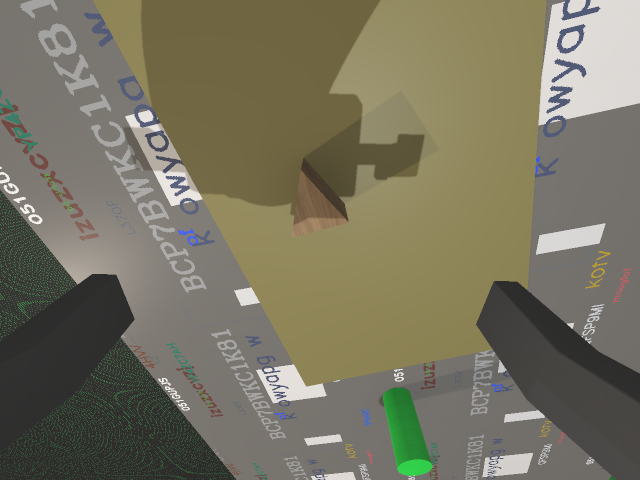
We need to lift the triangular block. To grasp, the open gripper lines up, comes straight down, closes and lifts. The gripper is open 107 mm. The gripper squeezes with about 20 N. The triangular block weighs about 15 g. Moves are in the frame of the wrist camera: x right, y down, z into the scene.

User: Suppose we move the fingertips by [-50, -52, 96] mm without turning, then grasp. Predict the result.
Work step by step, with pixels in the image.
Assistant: Open fingertips: [154, 186] and [318, 190]
Their height above the table: 17 mm
Way in: a finger hits the triangular block at [318, 189].
Answer: A finger hits the triangular block on the way in.
